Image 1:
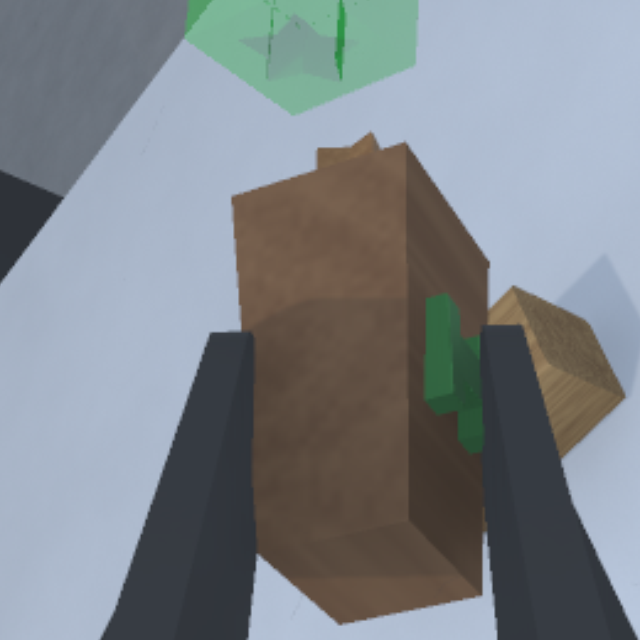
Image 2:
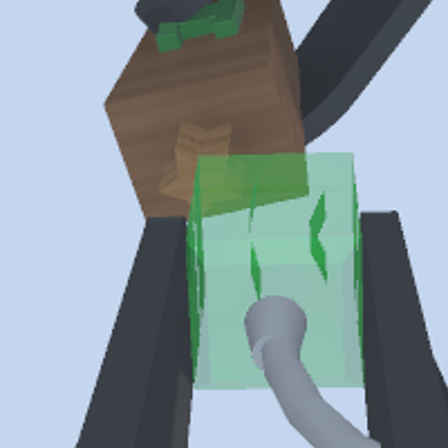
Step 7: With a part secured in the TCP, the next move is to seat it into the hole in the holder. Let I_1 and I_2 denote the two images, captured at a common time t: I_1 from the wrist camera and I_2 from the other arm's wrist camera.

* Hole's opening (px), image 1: x=300, y=52
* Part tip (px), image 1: x=361, y=162
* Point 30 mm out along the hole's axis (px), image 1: x=276, y=333
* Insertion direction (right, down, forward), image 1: [0.07, -0.87, 0.48]
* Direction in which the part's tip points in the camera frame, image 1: [0.00, -0.81, 0.59]
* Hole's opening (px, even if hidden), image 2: x=277, y=222
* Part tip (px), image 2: x=200, y=184
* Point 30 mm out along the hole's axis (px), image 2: x=278, y=128
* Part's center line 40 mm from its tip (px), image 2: x=229, y=38
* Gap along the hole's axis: 8.4 mm
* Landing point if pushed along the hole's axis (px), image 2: x=196, y=213
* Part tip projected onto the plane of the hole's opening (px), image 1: x=366, y=90
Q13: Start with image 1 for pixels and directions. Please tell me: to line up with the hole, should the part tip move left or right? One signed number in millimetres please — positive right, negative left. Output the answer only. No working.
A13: -6.7
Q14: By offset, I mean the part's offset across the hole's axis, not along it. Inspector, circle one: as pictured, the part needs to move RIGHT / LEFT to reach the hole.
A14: Left
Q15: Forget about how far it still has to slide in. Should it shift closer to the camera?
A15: Yes
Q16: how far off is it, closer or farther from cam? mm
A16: farther, 5.6 mm
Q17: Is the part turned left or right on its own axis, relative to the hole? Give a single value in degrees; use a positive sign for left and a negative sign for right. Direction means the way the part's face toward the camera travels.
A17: -14
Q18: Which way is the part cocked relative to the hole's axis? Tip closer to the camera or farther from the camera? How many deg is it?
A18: Farther, 7°
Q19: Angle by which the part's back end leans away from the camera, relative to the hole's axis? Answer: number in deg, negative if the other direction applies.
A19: -7
